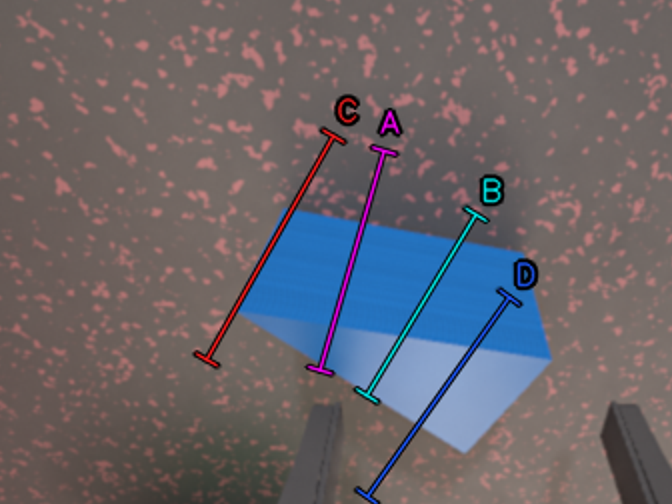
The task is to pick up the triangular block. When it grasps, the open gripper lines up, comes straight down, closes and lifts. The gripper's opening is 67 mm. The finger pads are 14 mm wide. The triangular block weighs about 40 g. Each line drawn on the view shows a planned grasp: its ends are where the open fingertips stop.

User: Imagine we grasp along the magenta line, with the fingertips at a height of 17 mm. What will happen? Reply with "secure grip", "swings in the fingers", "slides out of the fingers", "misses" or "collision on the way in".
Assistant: secure grip
